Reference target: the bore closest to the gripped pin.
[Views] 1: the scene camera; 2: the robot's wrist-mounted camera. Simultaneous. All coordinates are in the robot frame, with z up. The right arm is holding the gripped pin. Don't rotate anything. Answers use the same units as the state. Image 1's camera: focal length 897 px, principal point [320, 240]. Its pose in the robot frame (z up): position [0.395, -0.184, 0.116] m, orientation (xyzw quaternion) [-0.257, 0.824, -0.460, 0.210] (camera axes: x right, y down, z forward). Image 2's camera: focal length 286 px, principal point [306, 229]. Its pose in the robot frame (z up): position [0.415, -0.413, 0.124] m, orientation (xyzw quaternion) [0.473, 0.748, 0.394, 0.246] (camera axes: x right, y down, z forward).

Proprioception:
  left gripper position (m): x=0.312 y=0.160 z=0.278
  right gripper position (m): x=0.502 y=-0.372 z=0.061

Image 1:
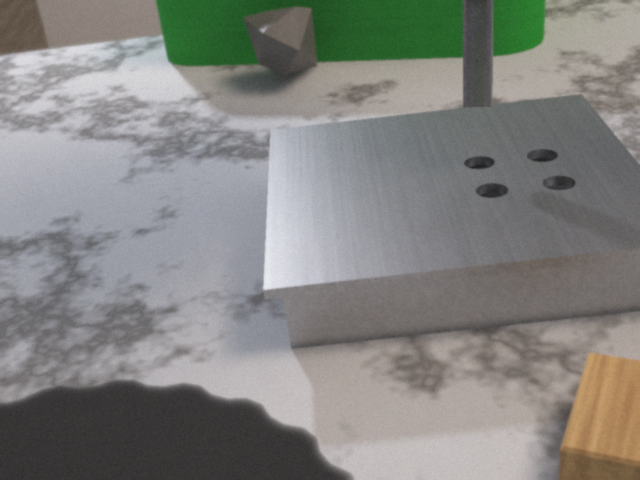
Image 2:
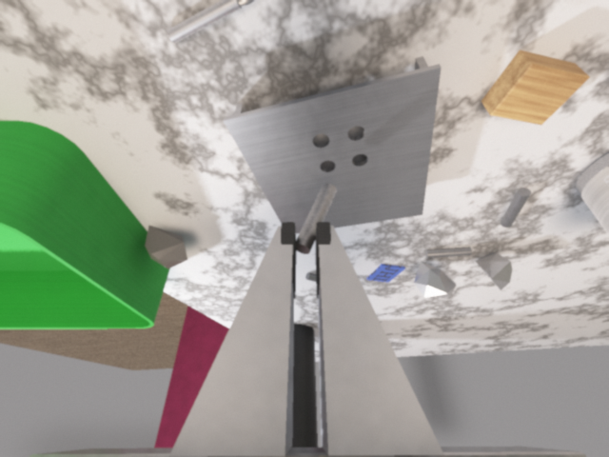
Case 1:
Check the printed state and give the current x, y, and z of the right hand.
x=0.502 y=-0.372 z=0.061
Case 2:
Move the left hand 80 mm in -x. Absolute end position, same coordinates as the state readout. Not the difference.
x=0.232 y=0.160 z=0.278
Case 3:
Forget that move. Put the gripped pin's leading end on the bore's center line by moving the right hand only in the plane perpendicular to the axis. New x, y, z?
x=0.502 y=-0.372 z=0.061
